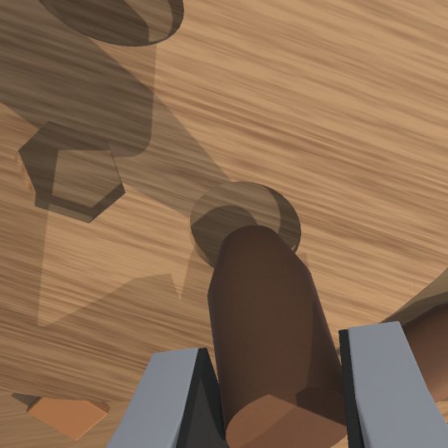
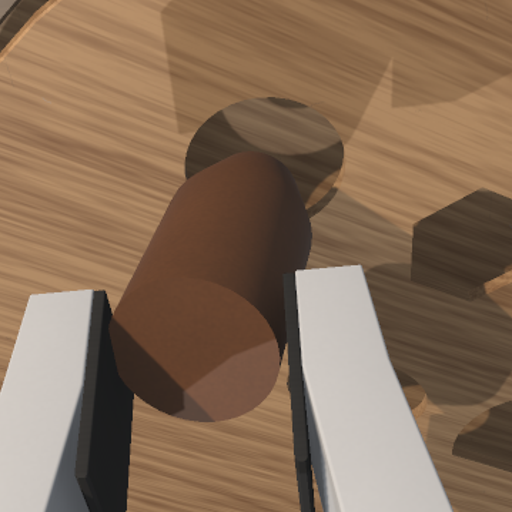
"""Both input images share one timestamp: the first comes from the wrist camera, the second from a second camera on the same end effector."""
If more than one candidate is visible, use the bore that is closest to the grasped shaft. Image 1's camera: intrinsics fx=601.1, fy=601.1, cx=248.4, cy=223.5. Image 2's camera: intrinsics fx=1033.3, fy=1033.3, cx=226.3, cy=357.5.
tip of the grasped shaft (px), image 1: (251,249)
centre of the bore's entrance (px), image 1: (244,231)
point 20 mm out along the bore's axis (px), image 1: (236,275)
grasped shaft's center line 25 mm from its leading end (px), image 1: (267,321)
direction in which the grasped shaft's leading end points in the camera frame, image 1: [-0.15, -0.63, 0.76]
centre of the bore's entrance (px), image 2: (265,167)
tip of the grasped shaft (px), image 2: (253,192)
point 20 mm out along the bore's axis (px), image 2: (270,232)
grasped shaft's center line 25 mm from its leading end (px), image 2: (228,259)
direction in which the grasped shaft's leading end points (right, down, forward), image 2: [0.19, -0.58, 0.79]
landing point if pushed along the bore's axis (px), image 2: (252,166)
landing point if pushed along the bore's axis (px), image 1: (253,232)

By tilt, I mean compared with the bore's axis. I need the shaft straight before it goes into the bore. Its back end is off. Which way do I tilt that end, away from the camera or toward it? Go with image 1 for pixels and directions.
Toward the camera.

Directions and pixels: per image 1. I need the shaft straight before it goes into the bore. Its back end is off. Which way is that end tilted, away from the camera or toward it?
Away from the camera.

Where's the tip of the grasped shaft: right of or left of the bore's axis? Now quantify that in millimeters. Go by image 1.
2.6 mm right

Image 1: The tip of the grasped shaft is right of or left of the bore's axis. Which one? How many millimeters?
2.6 mm right

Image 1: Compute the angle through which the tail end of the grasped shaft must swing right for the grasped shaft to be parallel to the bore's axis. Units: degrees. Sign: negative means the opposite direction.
-14

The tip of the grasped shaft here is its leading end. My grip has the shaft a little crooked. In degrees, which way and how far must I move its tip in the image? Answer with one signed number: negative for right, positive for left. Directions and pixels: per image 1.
-14°

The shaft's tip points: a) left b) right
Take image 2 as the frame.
b

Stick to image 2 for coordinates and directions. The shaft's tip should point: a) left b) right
a
